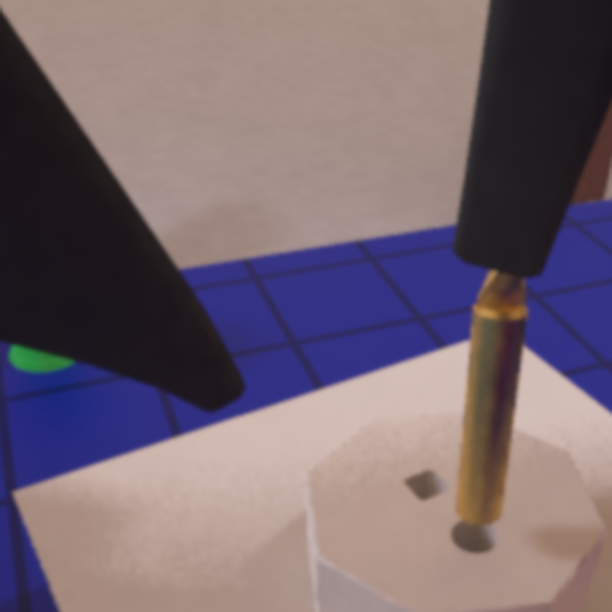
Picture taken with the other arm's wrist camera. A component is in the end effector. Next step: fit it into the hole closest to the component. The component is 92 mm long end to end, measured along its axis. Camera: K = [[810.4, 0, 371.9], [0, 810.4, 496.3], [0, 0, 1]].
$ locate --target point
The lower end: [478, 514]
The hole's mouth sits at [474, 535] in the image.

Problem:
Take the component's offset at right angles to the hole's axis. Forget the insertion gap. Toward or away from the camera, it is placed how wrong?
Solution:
Too much toward the camera
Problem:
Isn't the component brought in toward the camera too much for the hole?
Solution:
Yes
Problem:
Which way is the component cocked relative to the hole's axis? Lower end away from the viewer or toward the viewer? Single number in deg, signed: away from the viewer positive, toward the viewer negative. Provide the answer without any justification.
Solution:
-8
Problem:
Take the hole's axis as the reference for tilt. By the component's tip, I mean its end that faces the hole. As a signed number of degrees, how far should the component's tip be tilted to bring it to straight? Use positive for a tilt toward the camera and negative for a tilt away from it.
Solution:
-8°
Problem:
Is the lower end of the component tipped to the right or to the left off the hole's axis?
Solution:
Right
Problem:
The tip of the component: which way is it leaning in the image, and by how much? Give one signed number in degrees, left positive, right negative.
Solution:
-2°
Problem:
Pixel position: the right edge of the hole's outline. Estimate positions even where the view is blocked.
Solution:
[498, 539]
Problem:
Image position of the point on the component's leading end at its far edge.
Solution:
[480, 504]
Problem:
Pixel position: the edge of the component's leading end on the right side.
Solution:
[496, 516]
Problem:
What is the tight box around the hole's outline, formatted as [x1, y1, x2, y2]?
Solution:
[450, 518, 498, 553]
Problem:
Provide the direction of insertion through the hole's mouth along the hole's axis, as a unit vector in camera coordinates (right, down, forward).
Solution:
[-0.02, 0.72, 0.69]
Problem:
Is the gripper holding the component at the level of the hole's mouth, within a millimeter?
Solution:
No
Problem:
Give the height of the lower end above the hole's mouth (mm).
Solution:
6.8 mm
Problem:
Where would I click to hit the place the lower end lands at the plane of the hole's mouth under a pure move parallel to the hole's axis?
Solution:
[474, 539]
